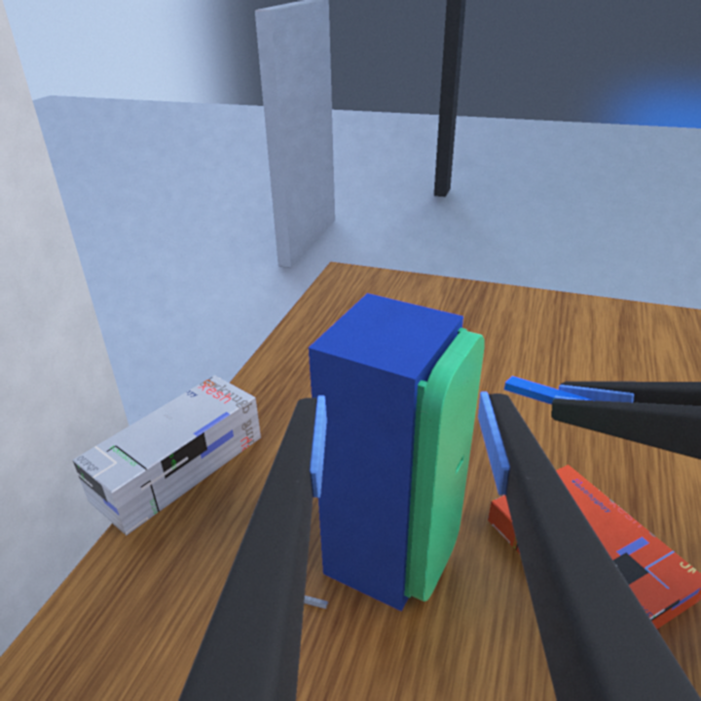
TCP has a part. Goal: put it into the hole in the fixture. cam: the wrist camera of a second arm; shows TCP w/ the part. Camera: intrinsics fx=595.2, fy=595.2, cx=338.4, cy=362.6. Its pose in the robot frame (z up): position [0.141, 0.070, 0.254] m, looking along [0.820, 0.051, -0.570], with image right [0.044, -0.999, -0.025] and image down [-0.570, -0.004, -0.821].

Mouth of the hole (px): [459, 464]
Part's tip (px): [508, 382]
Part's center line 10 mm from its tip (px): [531, 389]
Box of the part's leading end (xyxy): [503, 375, 512, 389]
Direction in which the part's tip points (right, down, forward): [-0.82, -0.28, 0.50]
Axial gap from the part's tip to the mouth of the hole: 9.1 mm
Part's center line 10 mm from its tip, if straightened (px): [531, 389]
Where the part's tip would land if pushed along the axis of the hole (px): [487, 377]
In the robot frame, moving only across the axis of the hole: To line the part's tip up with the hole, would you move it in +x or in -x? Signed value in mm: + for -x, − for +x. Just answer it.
+23.6
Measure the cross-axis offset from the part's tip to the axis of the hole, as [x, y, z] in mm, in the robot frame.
[-23.6, 12.0, -29.2]
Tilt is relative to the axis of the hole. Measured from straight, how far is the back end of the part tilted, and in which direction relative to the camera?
5°, toward the camera
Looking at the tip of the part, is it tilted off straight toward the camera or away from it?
Away
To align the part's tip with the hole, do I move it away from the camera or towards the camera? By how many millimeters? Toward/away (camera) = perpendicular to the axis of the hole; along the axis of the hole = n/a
1.2 mm towards
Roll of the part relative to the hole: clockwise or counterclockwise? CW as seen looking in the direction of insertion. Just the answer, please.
Clockwise
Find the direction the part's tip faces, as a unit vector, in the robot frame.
[0.53, 0.85, -0.04]
